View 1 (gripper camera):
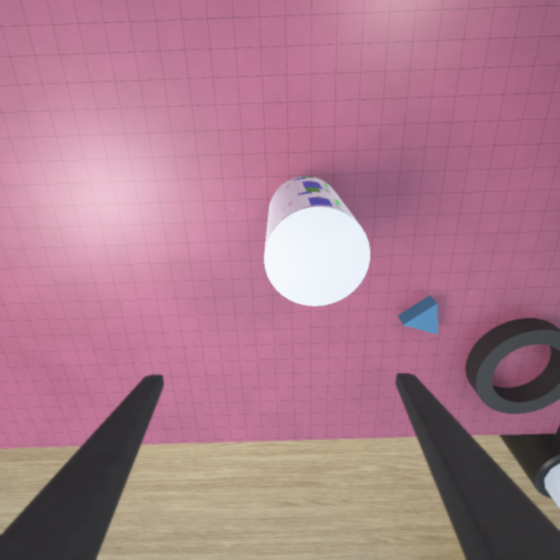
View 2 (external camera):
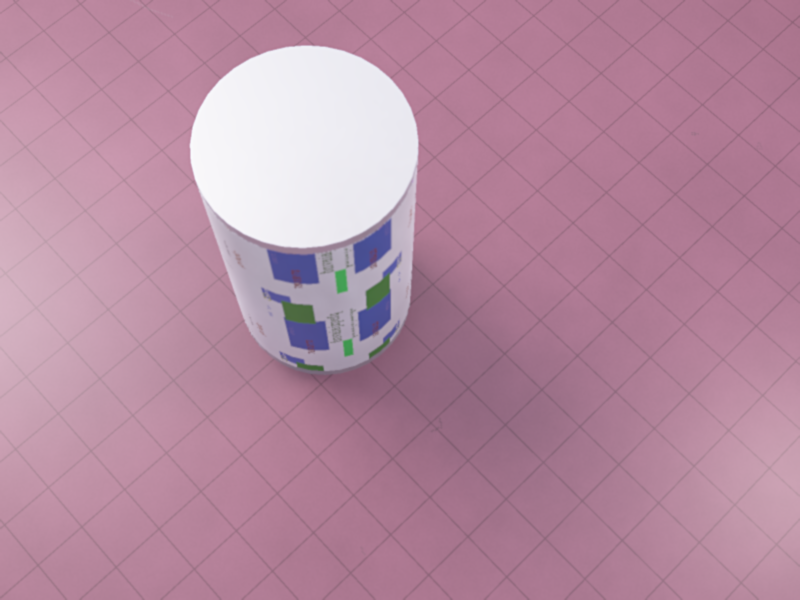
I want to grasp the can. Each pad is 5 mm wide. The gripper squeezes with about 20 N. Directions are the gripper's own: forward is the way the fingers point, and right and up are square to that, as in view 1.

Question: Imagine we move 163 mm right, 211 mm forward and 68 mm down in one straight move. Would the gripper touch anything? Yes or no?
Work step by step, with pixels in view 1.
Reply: Path of the gripper's tip: (279, 379) to (457, 286)
Height above the table: 243 mm to 32 mm
Nothing is in the way.
Answer: No
